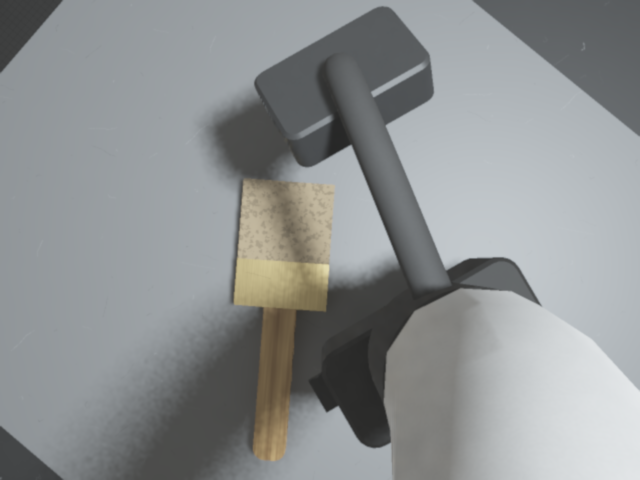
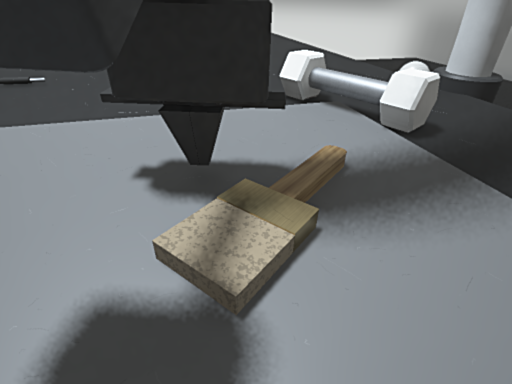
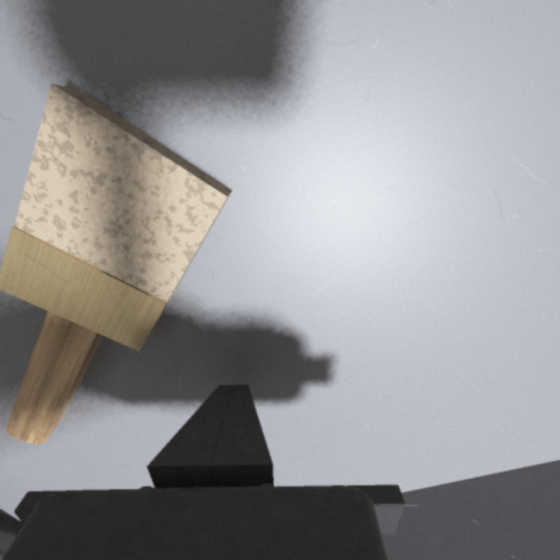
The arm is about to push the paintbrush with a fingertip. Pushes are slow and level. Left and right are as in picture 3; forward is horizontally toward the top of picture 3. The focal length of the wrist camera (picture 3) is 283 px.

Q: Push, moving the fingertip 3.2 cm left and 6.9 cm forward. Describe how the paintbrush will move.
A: It slides, and turns counterclockwise by about 20° (seen from above).

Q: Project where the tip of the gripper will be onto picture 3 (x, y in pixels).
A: (131, 253)

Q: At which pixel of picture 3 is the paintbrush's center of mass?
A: (89, 296)
